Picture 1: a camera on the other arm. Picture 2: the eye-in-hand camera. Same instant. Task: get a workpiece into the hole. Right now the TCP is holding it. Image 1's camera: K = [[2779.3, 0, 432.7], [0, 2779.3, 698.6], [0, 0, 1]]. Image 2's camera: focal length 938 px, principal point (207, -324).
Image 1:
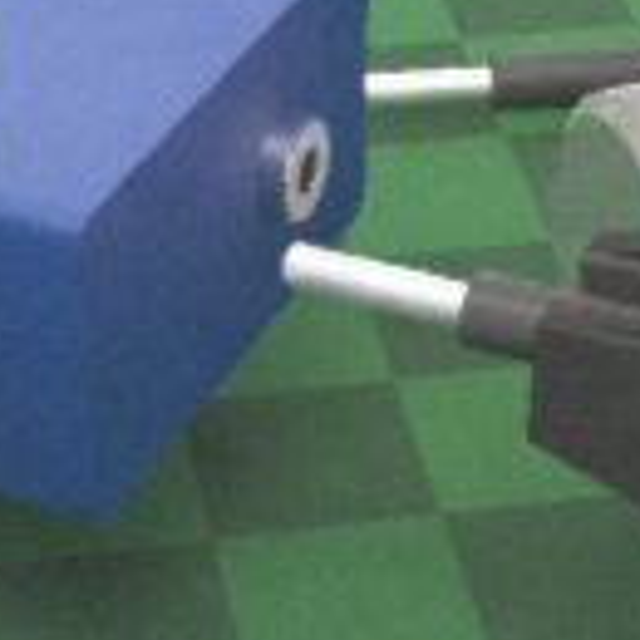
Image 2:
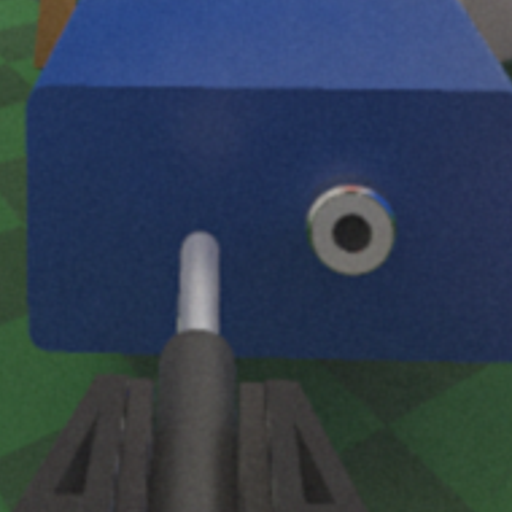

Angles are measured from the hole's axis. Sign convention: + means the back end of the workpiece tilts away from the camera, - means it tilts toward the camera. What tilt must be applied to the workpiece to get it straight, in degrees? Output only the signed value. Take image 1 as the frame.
-2
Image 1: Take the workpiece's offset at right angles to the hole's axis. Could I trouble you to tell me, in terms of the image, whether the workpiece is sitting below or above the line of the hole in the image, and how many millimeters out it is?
Below, 8.7 mm
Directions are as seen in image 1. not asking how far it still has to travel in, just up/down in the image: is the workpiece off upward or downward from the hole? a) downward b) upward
a
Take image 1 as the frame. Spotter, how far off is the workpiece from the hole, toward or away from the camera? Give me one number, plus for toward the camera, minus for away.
+15.3 mm
